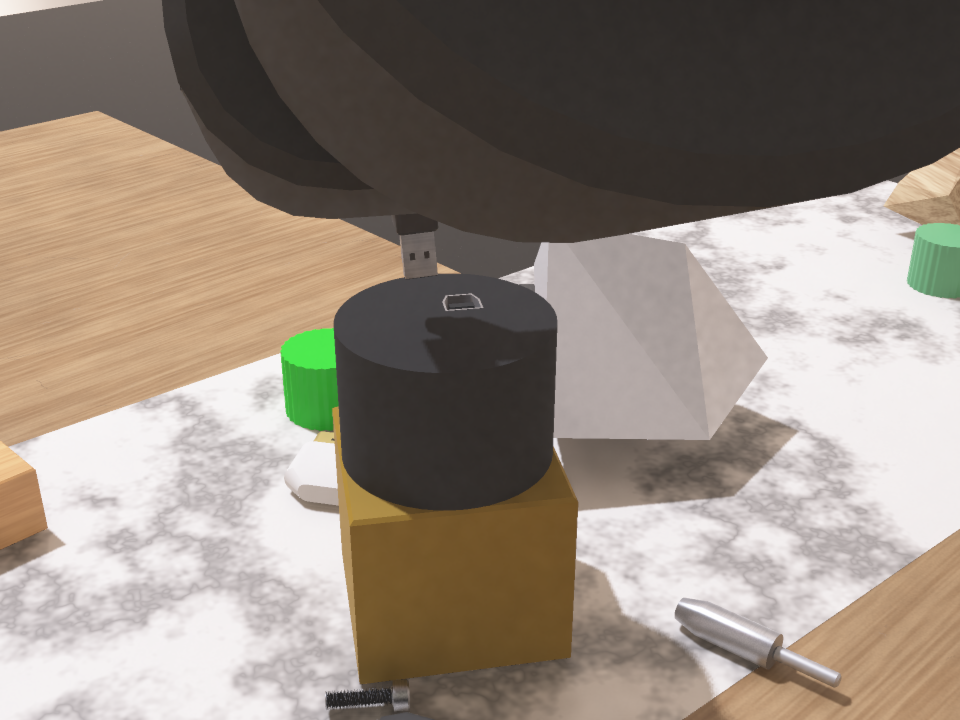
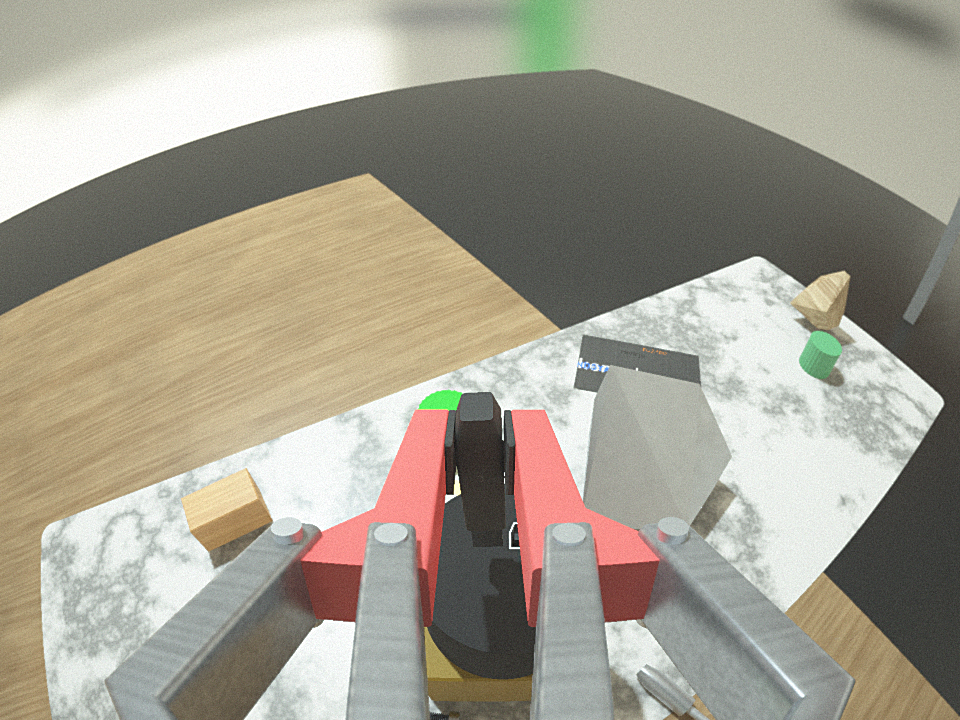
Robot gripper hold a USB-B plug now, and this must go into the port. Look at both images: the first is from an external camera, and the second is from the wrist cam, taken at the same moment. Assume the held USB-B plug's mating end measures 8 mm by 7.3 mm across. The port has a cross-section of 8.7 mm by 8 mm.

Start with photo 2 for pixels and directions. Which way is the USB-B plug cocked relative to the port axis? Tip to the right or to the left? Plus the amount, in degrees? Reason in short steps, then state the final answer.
Tip at (488, 536)
30 mm back along its center line: (481, 465)
If it were straight, that would be at (489, 476)
The difference has a component of 9.5 px to the left
At about 4.39 px/mm, that's 9.5 / 4.39 = 2.2 mm
Its back end leans asin(2.2 / 30) = 4° that way, so its tip points to the right
Answer: right, 4°
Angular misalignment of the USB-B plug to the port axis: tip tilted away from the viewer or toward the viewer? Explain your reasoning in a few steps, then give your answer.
If it were straight, the USB-B plug would be seen about 27° from end-on
It's seen about 33° from end-on
Its back end leans 33 - 27 = 6° away from the viewer, so its tip points toward the viewer
Answer: toward
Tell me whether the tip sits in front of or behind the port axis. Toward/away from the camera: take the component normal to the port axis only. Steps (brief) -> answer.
Photo 2: tip at (488, 536), port at (525, 535)
Photo 1: tip at (419, 273), port at (461, 302)
Let g be the gap along the axis, d the offset away from photo 2's camera, and s the offset to the right in photo 2
s ≈ -10.6 mm
In photo 2 it looks -1.8 mm out along the axis: 0.46 g + 0.89 d + 0.07 s = -1.8
In photo 1 it looks 7.1 mm out along the axis: 0.9 g + 0.43 d + 0.02 s = 7.1
Solving: g = 11.5 mm, d = -7.2 mm
Answer: in front
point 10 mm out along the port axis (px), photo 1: (461, 266)
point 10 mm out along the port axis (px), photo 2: (527, 519)
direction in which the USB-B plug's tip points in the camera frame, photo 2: [0.06, 0.80, 0.60]
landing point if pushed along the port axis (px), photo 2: (487, 553)
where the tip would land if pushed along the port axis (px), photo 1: (420, 315)
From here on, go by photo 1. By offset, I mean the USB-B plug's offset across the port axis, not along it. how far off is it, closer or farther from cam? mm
closer, 7.6 mm
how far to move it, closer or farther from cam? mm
farther, 7.6 mm
